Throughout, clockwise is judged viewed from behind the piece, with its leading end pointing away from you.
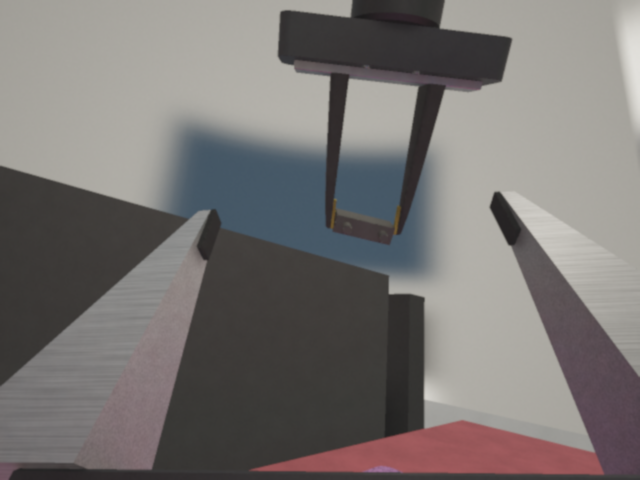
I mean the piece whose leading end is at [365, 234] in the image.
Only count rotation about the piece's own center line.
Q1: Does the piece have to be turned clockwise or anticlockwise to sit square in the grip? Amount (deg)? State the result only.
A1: Clockwise, 8°
